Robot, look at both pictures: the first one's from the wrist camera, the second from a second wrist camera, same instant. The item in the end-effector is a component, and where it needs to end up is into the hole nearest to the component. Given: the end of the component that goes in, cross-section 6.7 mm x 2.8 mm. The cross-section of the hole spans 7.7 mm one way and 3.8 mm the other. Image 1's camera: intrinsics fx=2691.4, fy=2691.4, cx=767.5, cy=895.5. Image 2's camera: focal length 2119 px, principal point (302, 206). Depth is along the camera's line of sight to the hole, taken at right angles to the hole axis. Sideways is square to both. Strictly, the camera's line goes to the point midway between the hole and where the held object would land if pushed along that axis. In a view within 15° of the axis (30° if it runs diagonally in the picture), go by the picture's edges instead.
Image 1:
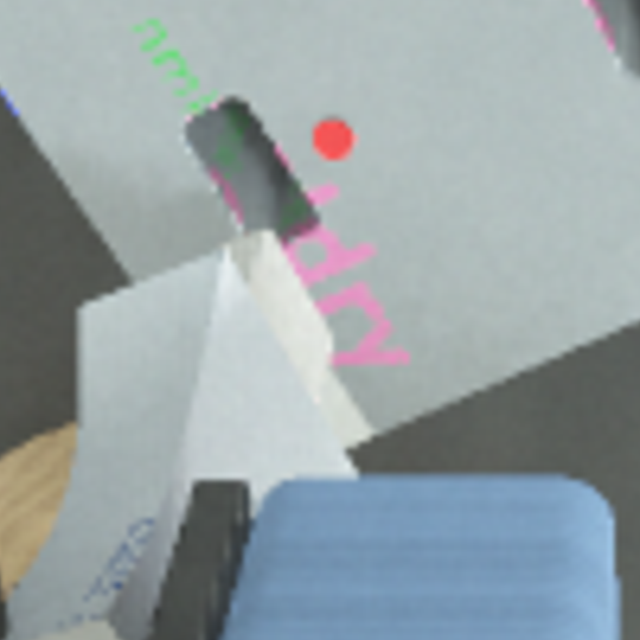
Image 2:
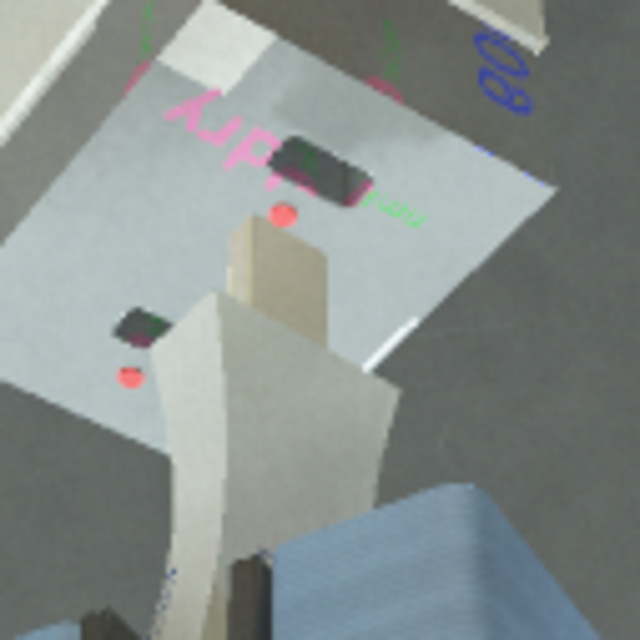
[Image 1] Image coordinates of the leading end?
(277, 293)

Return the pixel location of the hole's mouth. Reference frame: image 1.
(250, 176)

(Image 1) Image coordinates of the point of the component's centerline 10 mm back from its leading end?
(246, 399)

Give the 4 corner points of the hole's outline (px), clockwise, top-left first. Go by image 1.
(175, 126), (240, 94), (323, 225), (260, 255)

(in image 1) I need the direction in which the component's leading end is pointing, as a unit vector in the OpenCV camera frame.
[0.00, -0.65, 0.76]

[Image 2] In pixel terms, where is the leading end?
(278, 243)

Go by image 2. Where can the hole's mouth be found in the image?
(320, 173)

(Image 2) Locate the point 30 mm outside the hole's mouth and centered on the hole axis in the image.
(322, 492)

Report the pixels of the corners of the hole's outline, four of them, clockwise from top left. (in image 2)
(291, 134), (378, 180), (348, 211), (262, 166)

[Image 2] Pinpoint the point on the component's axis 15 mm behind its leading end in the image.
(275, 403)

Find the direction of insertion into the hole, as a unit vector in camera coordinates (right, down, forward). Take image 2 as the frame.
[0.00, -0.67, 0.74]

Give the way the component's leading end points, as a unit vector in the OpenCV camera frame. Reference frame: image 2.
[0.00, -0.67, 0.74]

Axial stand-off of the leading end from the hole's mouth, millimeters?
8 mm

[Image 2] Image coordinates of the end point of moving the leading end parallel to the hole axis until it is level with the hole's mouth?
(279, 165)

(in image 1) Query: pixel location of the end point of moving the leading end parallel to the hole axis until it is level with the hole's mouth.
(300, 215)

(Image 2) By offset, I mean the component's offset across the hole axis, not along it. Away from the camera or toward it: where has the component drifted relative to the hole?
Toward it

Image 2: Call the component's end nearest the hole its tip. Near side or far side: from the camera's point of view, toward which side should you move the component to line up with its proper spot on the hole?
Far side

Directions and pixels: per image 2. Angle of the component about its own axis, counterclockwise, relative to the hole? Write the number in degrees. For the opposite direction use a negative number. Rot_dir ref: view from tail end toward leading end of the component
-3
